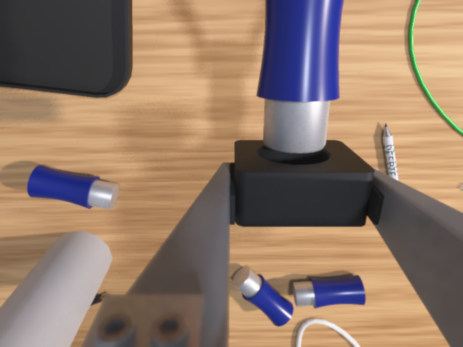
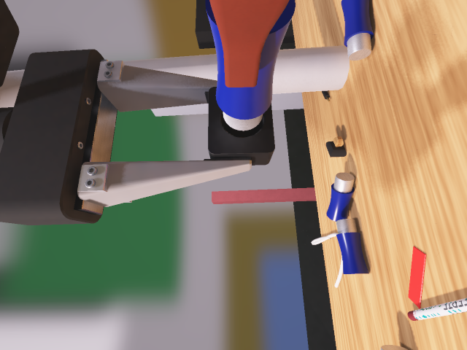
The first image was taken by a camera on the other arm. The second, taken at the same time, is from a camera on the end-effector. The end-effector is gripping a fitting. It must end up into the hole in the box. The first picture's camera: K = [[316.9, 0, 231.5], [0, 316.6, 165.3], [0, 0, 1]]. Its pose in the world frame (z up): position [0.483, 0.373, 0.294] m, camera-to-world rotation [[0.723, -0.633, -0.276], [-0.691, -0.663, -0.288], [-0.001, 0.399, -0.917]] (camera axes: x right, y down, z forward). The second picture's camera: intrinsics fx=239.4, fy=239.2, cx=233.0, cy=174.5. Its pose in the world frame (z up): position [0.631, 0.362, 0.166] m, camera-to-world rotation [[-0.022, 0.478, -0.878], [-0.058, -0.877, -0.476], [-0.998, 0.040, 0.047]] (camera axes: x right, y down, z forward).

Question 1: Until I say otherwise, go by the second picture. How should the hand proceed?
It's lined up and straight, so push it straight in.
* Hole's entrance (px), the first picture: [293, 152]
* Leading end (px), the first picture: [293, 144]
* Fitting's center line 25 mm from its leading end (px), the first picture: [297, 84]
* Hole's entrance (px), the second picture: [242, 117]
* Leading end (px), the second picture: [242, 114]
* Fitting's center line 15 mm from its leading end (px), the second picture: [243, 100]
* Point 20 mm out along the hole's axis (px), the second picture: [243, 99]
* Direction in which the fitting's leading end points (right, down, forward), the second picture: [0.00, 0.31, 0.95]
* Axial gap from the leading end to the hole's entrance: 4 mm
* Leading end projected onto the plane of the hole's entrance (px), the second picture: [242, 117]
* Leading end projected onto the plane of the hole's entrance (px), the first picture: [293, 152]
